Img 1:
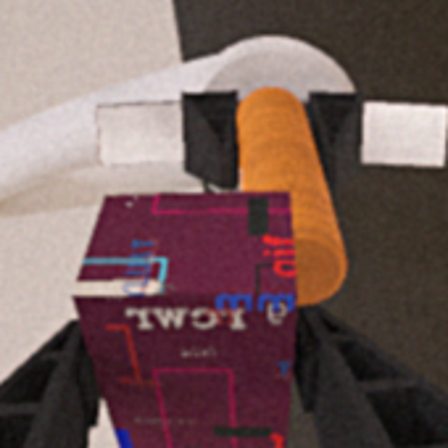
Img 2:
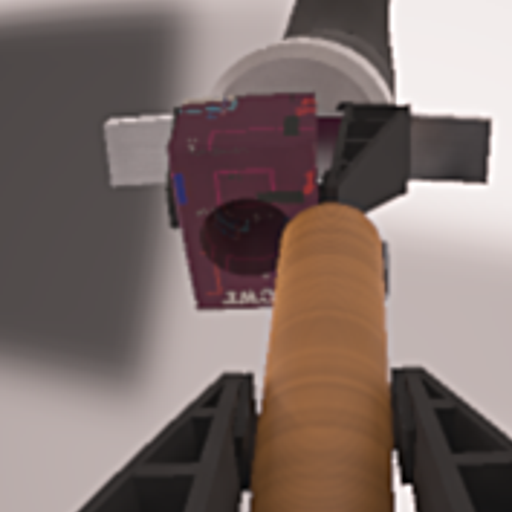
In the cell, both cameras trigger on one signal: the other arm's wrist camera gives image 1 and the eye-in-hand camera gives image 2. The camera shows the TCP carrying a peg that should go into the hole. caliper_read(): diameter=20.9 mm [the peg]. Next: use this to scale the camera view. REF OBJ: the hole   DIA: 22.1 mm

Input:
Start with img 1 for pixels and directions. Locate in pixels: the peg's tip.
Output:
(297, 274)
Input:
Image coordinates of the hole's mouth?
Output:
(202, 286)
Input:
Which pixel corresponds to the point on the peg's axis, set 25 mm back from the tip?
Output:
(286, 208)
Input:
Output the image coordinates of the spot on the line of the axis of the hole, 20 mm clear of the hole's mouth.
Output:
(208, 224)
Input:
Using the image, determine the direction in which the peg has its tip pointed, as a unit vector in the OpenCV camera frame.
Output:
[0.03, 0.71, -0.71]
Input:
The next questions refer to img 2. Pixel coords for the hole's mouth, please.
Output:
(248, 239)
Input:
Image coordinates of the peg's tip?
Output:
(332, 243)
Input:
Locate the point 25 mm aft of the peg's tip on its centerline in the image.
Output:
(329, 319)
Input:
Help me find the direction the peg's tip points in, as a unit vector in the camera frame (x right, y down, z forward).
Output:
[-0.01, -0.73, 0.68]
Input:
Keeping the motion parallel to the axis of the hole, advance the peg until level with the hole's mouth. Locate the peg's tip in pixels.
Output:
(330, 220)
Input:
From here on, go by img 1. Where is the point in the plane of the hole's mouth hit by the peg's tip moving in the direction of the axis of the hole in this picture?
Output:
(299, 303)
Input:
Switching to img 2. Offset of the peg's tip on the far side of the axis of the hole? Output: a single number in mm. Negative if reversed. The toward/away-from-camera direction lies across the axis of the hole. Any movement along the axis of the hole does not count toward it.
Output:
-5.8
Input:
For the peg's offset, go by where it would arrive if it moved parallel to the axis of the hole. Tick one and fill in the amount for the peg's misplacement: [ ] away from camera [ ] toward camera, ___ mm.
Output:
Toward camera, 5.8 mm
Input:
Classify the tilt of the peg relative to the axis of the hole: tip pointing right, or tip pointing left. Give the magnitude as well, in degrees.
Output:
Right, 3°
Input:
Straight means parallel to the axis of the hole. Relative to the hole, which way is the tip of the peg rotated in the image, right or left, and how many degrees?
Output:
Right, 3 degrees
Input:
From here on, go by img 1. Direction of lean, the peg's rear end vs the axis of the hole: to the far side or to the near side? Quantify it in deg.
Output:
Far side, 2°
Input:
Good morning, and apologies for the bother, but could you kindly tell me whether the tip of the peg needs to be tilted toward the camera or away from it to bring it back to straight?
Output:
Away
